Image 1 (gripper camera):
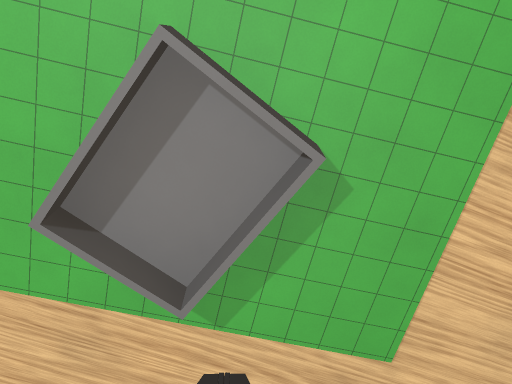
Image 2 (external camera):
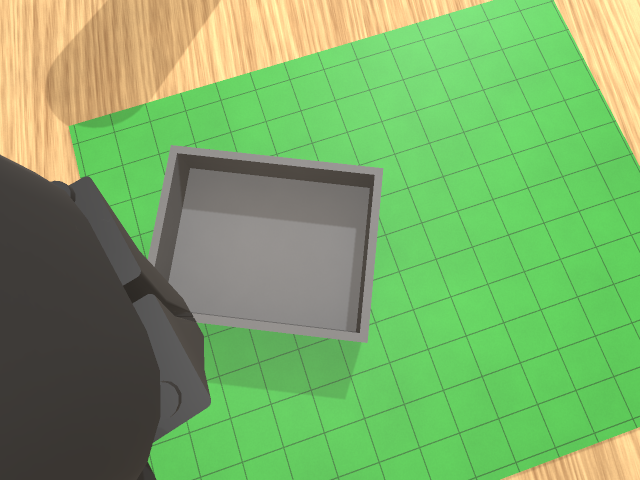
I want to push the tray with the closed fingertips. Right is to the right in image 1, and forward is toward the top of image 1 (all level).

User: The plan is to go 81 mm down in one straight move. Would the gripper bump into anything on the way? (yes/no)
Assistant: yes
